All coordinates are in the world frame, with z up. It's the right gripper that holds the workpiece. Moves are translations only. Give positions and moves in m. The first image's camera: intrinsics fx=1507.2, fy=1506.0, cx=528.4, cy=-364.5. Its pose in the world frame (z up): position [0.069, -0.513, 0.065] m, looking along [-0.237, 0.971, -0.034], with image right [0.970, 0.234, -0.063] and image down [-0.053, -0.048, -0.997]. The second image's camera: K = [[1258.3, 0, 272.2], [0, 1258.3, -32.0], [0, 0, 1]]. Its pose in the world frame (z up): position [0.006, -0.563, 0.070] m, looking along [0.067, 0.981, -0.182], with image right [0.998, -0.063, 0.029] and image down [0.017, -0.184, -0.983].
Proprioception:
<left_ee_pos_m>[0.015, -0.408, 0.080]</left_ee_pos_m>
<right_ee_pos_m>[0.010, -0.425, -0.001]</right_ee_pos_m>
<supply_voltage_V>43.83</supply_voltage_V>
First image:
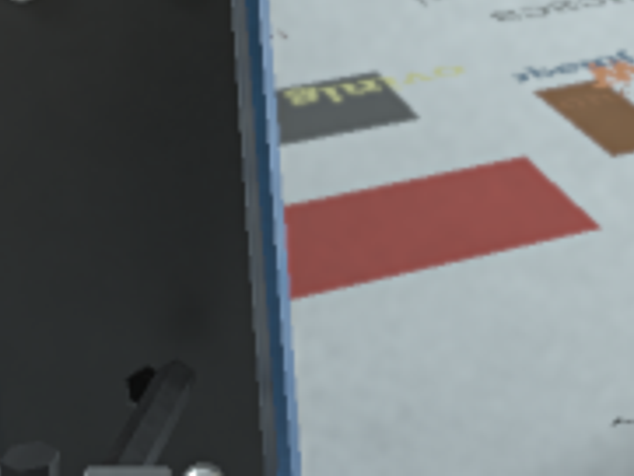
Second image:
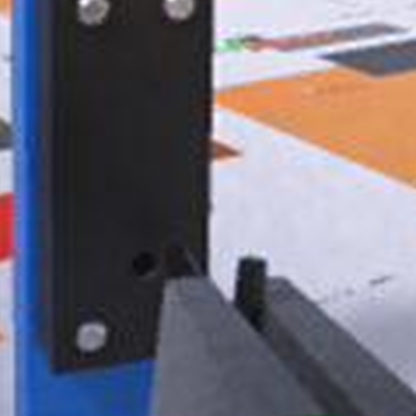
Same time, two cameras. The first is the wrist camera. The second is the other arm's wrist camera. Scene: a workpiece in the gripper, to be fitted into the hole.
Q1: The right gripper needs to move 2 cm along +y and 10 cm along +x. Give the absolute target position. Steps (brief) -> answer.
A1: Now at [0.010, -0.425, -0.001]
Move by [0.100, 0.020, 0.000]
x: 0.010 + 0.100 = 0.110
y: -0.425 + 0.020 = -0.405
z: -0.001 + 0.000 = -0.001
So: [0.110, -0.405, -0.001]
